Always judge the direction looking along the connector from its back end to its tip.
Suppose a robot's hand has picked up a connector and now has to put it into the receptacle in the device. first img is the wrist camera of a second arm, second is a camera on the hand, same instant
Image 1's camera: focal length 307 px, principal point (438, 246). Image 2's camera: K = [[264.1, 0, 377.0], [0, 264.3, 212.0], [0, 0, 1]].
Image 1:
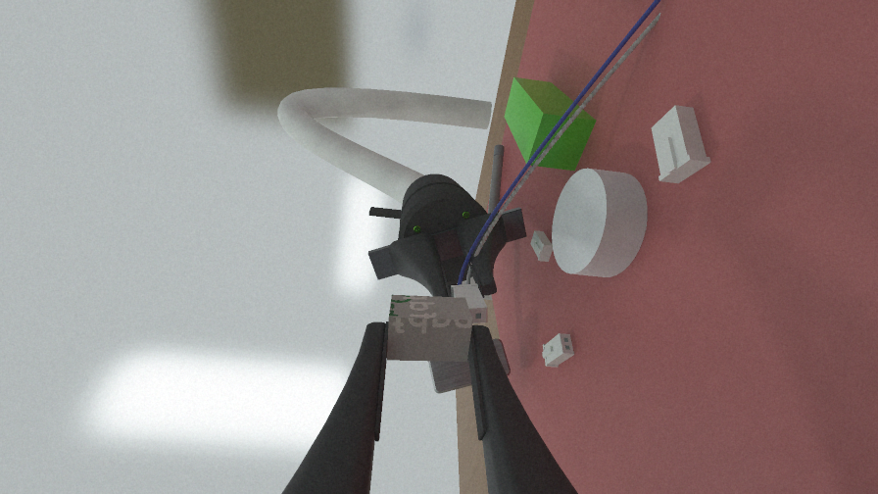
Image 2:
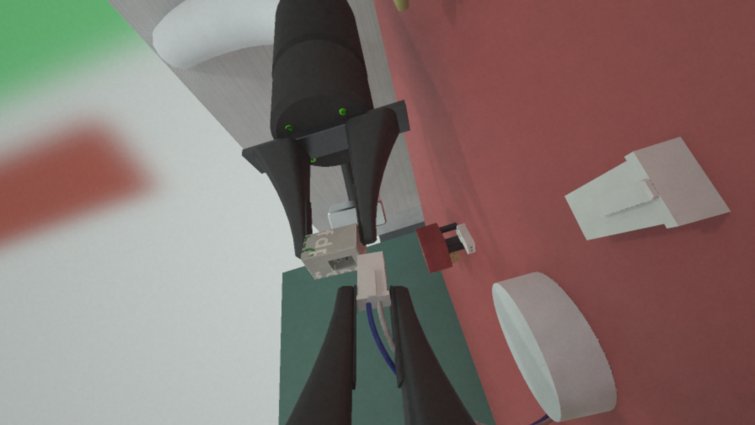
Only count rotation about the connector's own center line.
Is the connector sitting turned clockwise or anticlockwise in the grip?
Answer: Anticlockwise
